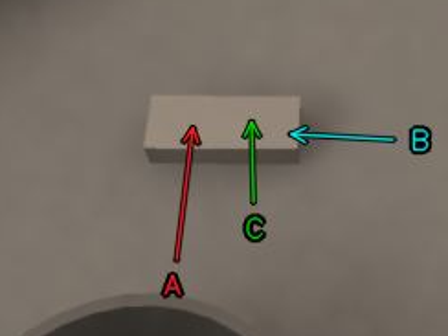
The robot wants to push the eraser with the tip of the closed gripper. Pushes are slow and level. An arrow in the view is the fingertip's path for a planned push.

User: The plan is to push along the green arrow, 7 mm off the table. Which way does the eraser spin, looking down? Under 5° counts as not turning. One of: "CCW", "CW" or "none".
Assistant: CCW

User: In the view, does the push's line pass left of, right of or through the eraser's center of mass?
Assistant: Right of it

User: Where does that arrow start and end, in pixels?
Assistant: From (253, 202) to (251, 121)
